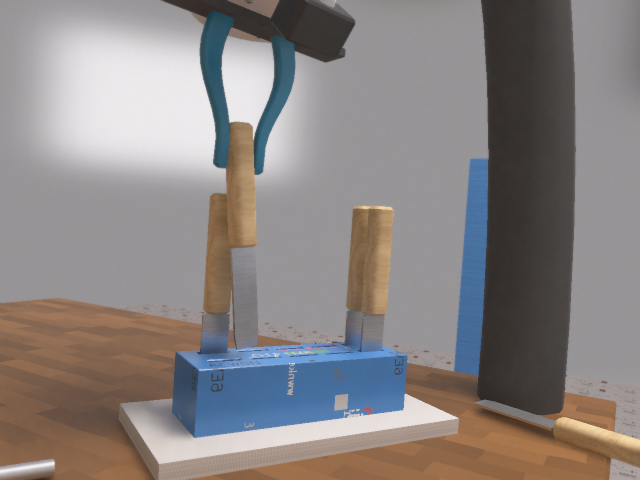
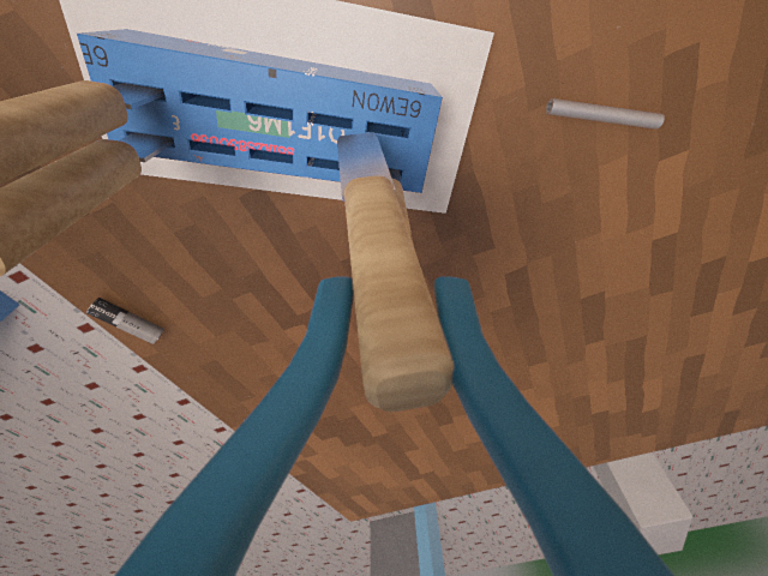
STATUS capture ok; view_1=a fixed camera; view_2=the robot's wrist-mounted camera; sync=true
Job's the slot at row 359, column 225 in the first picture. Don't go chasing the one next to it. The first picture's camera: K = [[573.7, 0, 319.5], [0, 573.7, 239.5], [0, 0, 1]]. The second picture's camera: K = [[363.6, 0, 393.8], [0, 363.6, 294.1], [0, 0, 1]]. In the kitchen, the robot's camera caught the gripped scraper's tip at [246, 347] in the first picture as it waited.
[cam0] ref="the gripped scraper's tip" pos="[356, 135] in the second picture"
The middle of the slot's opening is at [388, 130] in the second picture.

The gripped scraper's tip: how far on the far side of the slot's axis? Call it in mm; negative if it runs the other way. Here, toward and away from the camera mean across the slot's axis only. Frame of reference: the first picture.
+8
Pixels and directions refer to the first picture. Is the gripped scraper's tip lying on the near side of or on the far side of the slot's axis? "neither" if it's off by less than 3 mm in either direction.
far side
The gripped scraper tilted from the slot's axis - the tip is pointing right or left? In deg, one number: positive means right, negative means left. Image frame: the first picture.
+6
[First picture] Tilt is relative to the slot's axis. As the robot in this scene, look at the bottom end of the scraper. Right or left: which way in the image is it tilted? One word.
right
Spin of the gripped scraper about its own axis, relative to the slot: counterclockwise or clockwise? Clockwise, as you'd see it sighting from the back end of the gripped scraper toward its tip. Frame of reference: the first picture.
counterclockwise
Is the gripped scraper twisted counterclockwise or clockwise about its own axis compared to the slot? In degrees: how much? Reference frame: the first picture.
counterclockwise, 13 degrees
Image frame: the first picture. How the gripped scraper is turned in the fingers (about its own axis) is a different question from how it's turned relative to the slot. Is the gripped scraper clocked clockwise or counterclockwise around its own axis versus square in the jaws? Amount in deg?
counterclockwise, 4 degrees
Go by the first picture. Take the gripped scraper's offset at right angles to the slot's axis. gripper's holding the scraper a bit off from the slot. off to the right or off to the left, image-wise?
to the right
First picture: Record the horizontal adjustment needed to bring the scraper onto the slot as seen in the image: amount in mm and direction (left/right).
13 mm left
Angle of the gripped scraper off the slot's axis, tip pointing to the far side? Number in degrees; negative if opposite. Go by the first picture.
+1
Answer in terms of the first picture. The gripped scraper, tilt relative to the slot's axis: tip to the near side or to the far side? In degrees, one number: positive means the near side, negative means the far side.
-1
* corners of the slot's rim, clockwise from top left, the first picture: [207, 360], [239, 358], [242, 359], [210, 361]
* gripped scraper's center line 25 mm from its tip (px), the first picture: [245, 307]
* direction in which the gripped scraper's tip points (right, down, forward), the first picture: [0.03, 1.00, 0.05]
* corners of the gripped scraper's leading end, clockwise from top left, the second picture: [339, 136], [372, 132], [372, 134], [339, 138]
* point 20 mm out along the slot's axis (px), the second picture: [390, 142]
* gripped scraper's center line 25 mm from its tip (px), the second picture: [360, 154]
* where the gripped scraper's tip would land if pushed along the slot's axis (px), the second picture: [356, 131]
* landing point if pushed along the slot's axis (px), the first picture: [245, 357]
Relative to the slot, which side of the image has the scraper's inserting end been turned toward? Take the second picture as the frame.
Left
